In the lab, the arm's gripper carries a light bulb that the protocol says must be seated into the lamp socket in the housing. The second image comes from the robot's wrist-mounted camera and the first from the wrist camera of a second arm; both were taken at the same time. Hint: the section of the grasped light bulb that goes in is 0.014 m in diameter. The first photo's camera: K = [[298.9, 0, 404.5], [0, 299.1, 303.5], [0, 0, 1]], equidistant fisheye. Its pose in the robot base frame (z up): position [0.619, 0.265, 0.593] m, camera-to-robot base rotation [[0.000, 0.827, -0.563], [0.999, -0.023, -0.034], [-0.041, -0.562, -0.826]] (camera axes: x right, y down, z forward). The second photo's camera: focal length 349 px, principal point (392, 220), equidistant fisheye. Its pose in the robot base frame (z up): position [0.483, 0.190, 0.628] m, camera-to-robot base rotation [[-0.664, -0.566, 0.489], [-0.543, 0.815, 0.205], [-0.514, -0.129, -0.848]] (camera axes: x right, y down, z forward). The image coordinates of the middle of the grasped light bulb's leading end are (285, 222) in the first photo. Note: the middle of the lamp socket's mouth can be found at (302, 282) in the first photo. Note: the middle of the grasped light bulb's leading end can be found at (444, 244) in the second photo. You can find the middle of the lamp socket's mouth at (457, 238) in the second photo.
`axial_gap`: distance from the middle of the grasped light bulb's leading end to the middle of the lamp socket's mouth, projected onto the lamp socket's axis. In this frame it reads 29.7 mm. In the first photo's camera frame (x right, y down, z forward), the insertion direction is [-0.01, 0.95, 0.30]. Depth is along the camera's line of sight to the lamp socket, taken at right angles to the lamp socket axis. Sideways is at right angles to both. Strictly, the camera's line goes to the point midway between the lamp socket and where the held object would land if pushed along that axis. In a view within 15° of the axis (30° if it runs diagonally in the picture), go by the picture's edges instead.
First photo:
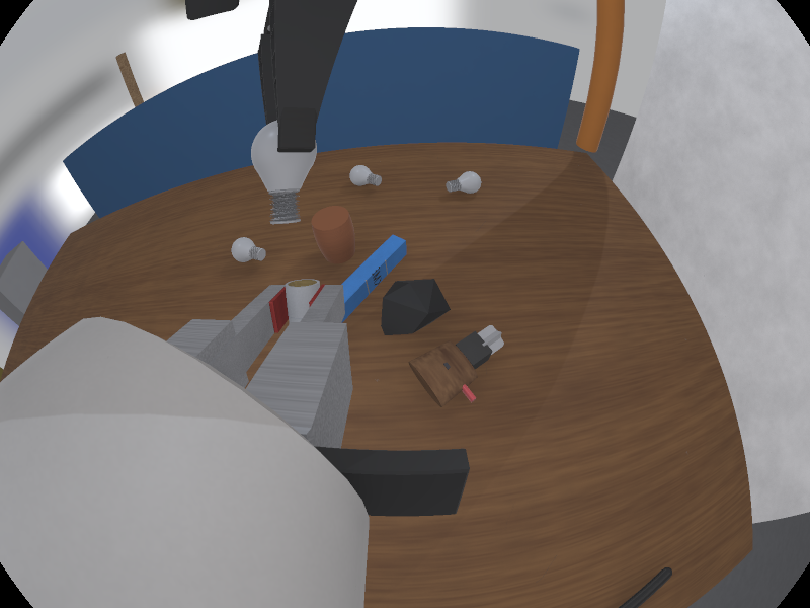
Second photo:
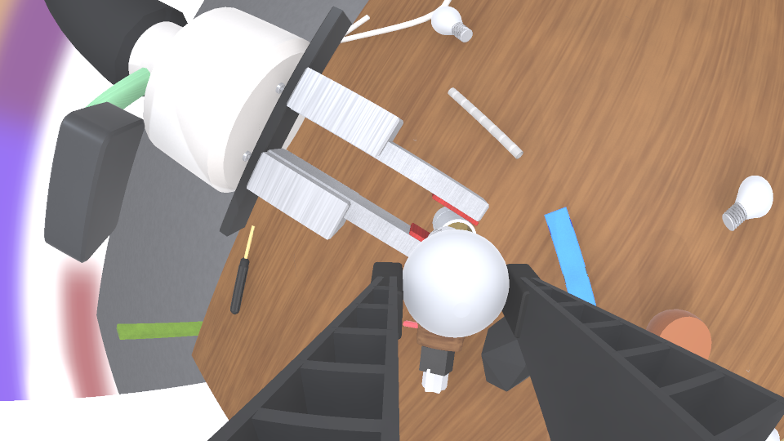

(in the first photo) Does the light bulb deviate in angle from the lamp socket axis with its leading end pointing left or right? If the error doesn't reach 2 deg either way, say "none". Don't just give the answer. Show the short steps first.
Leading end at (285, 222)
20 mm back along its center line: (283, 176)
If it were straight, that would be at (284, 176)
The difference has a component of 0.7 px left
At about 2.32 px/mm, that's 0.7 / 2.32 = 0.3 mm
Its back end leans asin(0.3 / 20) = 1° that way, so its leading end points right
Answer: none

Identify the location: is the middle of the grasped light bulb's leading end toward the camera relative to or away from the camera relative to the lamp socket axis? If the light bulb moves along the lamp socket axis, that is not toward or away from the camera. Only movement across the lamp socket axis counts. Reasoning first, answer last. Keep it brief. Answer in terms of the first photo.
The first photo: leading end at (285, 222), lamp socket at (302, 282)
The second photo: leading end at (444, 244), lamp socket at (457, 238)
Let g be the gap along the axis, d the offset away from the first photo's camera, and s the offset to the right in the first photo
s ≈ -6.2 mm
In the first photo it looks 26.5 mm out along the axis: 0.98 g + 0.22 d = 26.5
In the second photo it looks -4.8 mm across the axis (right is positive): 0.79 d - 0.62 s = -4.8
Solving: g = 29.5 mm, d = -10.9 mm
Answer: Toward

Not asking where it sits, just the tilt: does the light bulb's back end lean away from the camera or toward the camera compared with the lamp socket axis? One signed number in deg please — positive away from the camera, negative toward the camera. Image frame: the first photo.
-3

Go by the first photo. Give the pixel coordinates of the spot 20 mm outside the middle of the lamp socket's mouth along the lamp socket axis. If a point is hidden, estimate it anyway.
(299, 241)

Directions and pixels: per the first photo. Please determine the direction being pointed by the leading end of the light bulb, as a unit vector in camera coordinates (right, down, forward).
[-0.01, 0.94, 0.34]

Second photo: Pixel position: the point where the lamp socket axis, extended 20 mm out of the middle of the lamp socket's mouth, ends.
(465, 255)

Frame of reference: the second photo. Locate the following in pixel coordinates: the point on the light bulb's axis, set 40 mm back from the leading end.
(459, 299)

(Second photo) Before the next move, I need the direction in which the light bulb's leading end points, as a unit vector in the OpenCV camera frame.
[0.06, -0.26, 0.96]

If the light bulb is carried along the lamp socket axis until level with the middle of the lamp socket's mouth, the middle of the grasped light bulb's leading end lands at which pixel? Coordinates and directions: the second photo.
(435, 220)

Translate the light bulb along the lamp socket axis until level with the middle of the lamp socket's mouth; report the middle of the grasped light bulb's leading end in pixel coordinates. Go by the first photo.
(289, 289)
